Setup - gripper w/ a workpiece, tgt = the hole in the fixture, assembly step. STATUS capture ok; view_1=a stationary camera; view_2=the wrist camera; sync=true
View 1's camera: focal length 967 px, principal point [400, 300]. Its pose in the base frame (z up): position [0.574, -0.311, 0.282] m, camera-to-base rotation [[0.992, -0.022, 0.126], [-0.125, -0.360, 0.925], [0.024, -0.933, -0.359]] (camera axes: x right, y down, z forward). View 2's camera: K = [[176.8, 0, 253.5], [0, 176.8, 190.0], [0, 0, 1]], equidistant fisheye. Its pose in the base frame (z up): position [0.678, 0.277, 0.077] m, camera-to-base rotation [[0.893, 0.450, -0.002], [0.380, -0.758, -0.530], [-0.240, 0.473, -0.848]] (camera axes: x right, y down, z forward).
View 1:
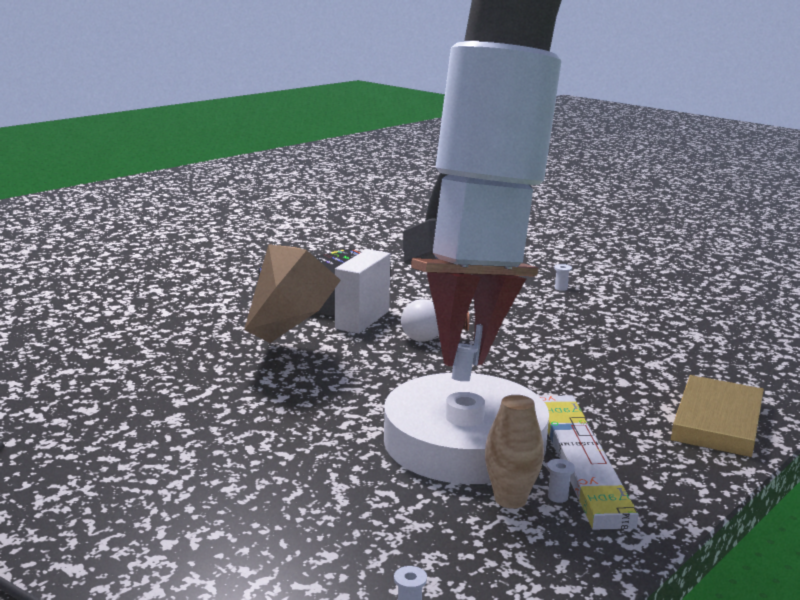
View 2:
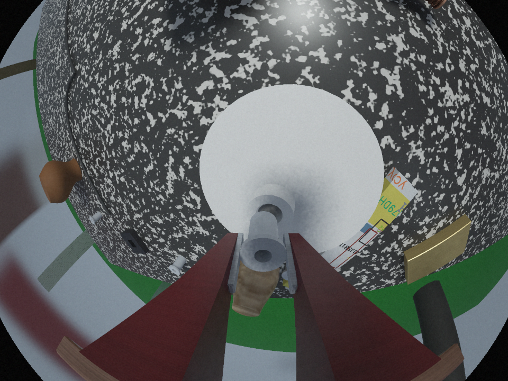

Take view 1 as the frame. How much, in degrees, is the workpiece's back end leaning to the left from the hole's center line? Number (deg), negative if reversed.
-5
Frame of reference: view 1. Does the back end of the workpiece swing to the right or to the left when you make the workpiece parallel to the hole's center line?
Left
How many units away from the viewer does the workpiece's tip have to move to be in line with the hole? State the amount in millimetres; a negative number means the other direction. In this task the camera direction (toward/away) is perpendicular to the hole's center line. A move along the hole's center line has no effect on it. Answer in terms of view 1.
-3.8
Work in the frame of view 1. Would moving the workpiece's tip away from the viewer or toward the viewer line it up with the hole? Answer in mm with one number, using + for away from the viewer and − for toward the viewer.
-3.8
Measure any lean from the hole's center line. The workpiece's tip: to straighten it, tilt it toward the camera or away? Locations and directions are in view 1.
Away, by 12°.
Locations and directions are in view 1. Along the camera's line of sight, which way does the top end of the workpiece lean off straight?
Away from the camera
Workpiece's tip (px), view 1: [460, 379]
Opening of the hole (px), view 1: [465, 400]
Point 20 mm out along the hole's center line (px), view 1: [467, 371]
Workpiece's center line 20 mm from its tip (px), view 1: [465, 348]
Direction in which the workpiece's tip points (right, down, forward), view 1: [-0.12, 0.98, 0.16]
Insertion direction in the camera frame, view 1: [-0.02, 0.93, 0.36]
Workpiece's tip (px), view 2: [263, 222]
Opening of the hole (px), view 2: [269, 215]
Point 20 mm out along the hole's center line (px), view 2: [261, 243]
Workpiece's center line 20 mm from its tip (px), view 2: [263, 254]
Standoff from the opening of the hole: 12.7 mm
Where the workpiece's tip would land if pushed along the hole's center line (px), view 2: [268, 206]
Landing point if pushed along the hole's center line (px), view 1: [459, 397]
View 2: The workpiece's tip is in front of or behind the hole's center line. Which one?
In front
